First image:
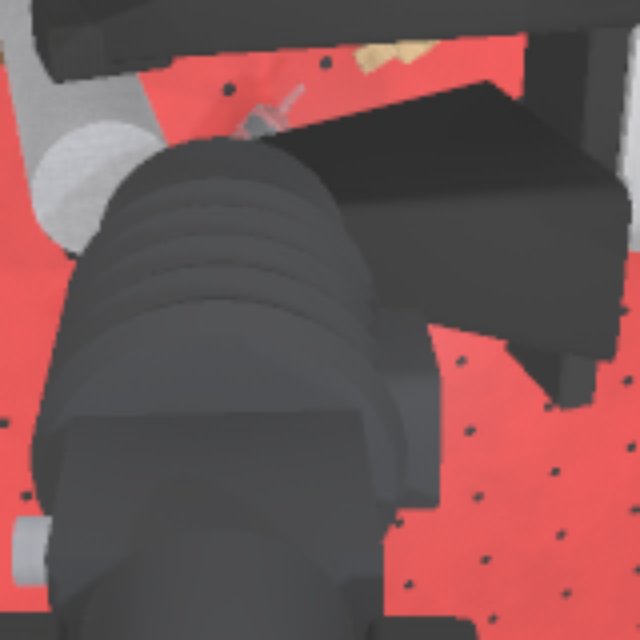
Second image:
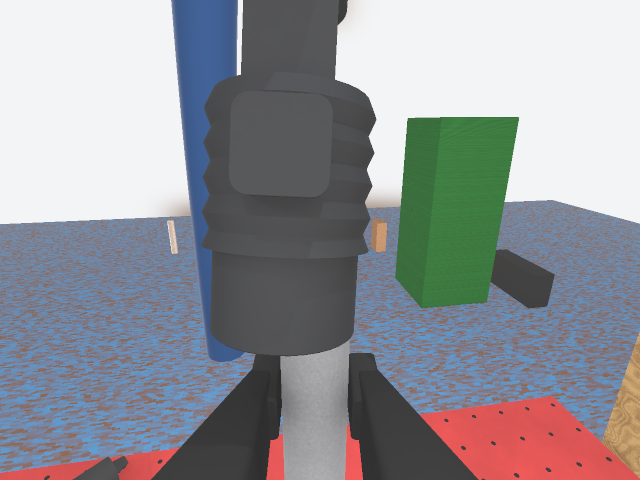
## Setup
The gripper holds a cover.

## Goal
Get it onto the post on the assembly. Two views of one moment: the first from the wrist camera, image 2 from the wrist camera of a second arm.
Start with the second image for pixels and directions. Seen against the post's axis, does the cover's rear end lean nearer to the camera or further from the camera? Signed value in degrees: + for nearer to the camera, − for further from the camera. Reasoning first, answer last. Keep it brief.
If it were straight, the cover would be seen about 58° from end-on
It's seen about 70° from end-on
Its rear end leans 70 - 58 = 12° further from the camera, so its leading end points nearer to the camera
=> -12
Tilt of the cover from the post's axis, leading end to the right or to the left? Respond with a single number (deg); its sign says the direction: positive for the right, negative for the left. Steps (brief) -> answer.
Leading end at (283, 325)
50 mm back along its center line: (294, 63)
If it were straight, that would be at (274, 40)
The difference has a component of 16.7 px to the right
At about 5.9 px/mm, that's 16.7 / 5.9 = 2.8 mm
Its rear end leans asin(2.8 / 50) = 3° that way, so its leading end points to the left
=> -3
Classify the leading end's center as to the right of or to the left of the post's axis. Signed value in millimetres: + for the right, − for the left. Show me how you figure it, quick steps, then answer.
Leading end at (283, 325), post at (314, 320)
Gap along the axis ≈ 5.8 mm
Pushed straight on, it lands at (284, 351)
Its miss has a component of 30.9 px to the left
Scale that way ≈ 4.6 px/mm
Offset = 30.9 / 4.6 = 6.7 mm
=> -6.7
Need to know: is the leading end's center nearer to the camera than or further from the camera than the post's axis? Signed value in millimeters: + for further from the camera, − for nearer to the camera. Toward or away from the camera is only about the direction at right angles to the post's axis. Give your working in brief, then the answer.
The second image: leading end at (283, 325), post at (314, 320)
The first image: leading end at (221, 250), post at (106, 190)
Let g be the gap along the axis, d the offset away from the second image's camera, and s the offset to the right in the second image
s ≈ -6.7 mm
In the second image it looks -1.1 mm out along the axis: 0.85 g + 0.52 d + 0.02 s = -1.1
In the first image it looks 10.2 mm across the axis (right is positive): -0.99 d + 0.15 s = 10.2
Solving: g = 5.8 mm, d = -11.3 mm
=> -11.3
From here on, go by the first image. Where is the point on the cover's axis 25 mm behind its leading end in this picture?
(220, 371)
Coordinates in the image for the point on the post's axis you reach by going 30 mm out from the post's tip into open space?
(150, 334)
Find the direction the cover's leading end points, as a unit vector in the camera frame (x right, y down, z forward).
[0.01, -0.36, 0.93]
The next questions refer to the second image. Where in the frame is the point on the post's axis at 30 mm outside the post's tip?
(314, 193)
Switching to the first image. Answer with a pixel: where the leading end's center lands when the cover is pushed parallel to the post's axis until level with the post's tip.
(211, 226)
